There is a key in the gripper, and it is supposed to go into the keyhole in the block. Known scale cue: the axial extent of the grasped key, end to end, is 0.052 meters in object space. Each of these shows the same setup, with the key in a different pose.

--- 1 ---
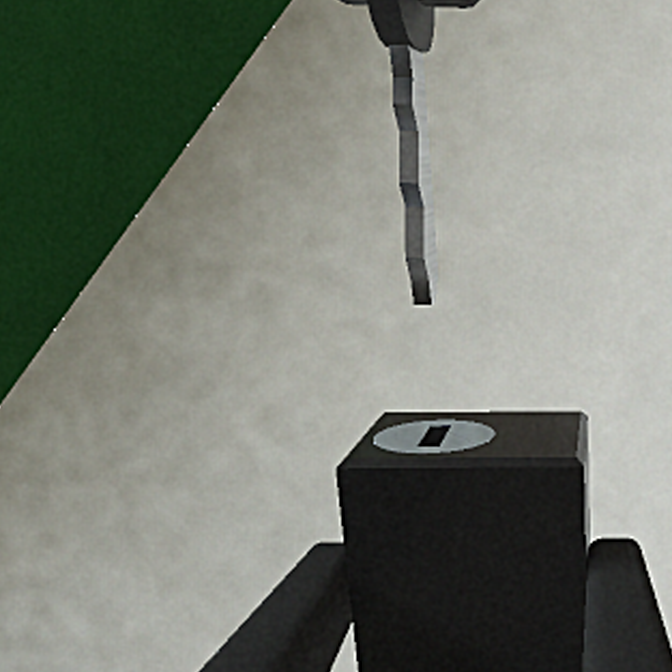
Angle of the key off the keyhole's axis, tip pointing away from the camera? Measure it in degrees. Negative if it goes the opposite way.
0.0
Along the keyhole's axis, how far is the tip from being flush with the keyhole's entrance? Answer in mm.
16 mm

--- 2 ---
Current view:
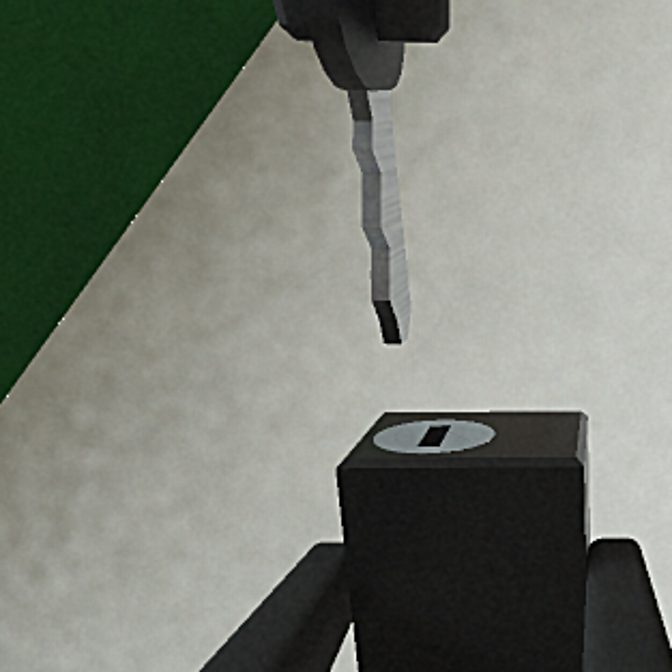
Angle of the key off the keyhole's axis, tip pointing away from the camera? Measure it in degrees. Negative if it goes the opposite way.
+3.1
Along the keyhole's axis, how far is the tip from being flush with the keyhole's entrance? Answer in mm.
12 mm

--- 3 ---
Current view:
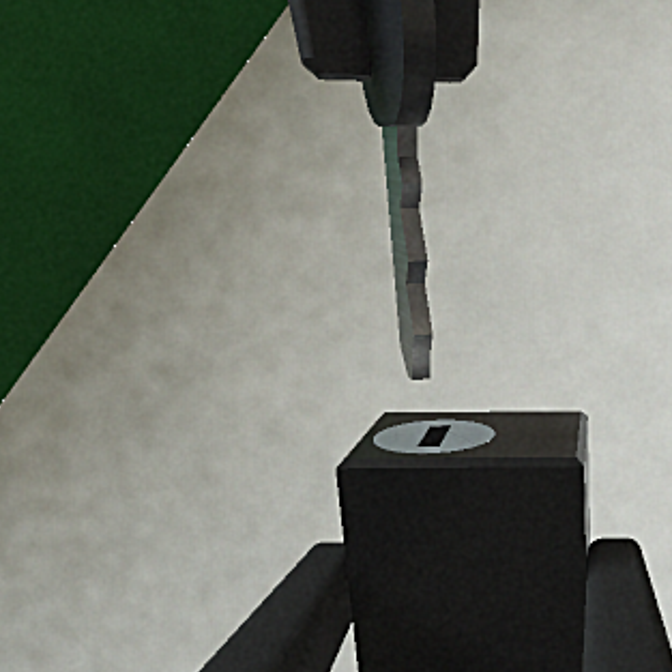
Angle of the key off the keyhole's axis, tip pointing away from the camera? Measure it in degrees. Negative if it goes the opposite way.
0.0
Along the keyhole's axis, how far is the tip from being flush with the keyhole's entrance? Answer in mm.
8 mm

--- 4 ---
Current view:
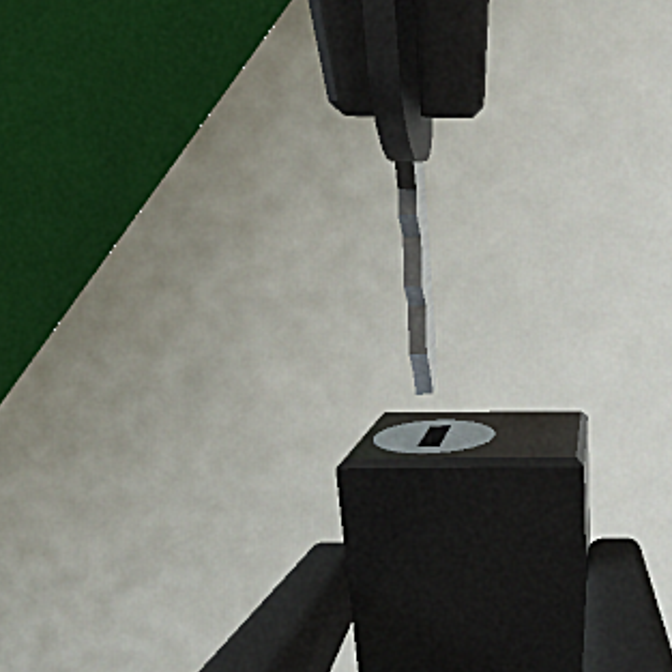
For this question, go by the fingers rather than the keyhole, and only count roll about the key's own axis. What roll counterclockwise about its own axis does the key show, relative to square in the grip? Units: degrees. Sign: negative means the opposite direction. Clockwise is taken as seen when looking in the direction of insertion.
0.0
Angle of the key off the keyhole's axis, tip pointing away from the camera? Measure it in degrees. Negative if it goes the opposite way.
+0.4
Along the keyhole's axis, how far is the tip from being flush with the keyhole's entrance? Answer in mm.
5 mm

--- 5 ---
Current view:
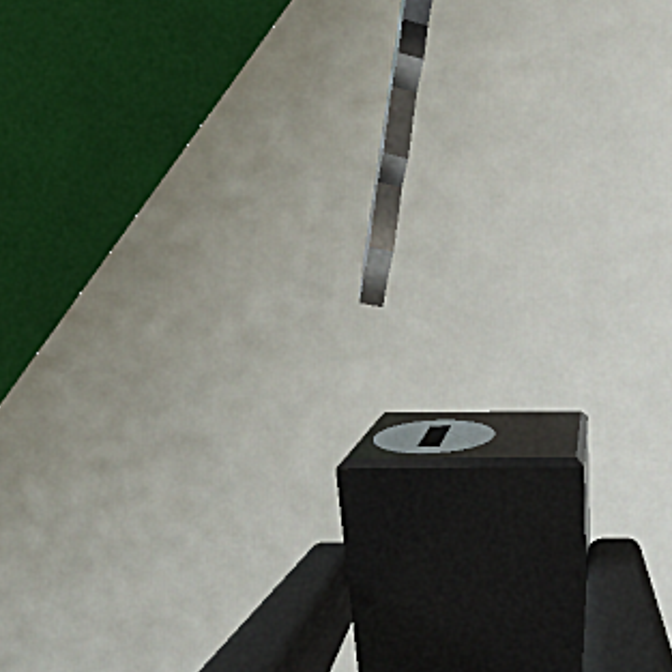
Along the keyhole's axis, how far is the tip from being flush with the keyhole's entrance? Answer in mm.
20 mm

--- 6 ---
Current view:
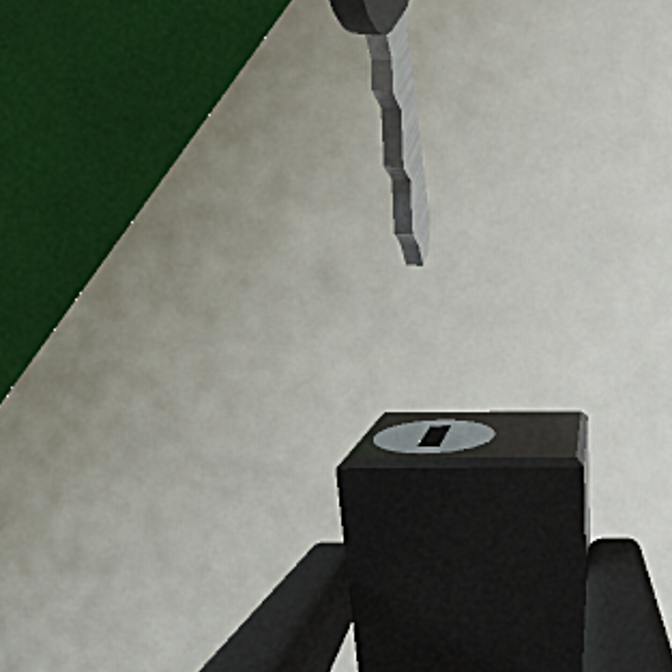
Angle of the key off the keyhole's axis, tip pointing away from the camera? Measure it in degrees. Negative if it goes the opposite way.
+24.5
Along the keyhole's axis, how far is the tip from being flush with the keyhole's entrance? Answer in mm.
21 mm

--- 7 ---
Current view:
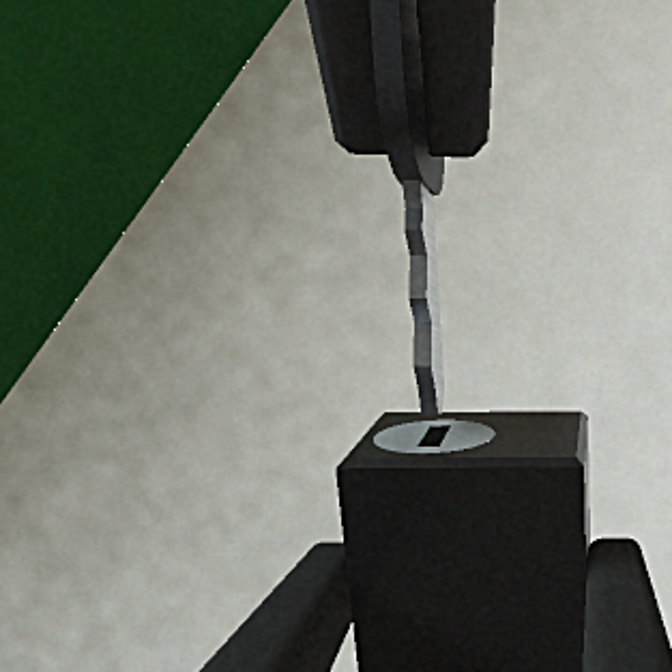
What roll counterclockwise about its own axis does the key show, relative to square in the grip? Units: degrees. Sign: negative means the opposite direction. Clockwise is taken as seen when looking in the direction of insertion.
-0.6
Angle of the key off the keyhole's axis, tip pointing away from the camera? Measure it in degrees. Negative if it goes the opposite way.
-15.0
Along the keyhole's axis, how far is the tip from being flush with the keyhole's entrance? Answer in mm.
3 mm

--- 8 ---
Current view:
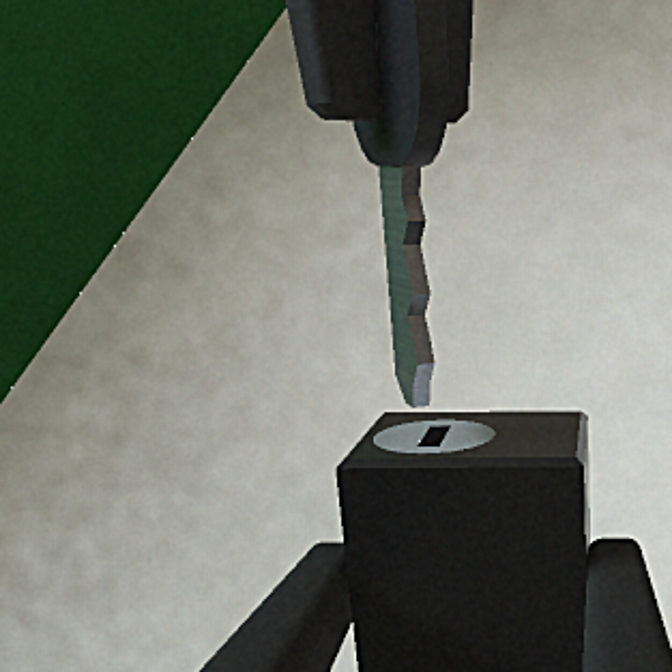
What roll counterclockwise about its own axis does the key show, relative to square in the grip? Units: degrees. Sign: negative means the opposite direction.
0.0
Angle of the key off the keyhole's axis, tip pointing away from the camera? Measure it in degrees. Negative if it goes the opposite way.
-0.9
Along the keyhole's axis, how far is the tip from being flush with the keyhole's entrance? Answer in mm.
4 mm
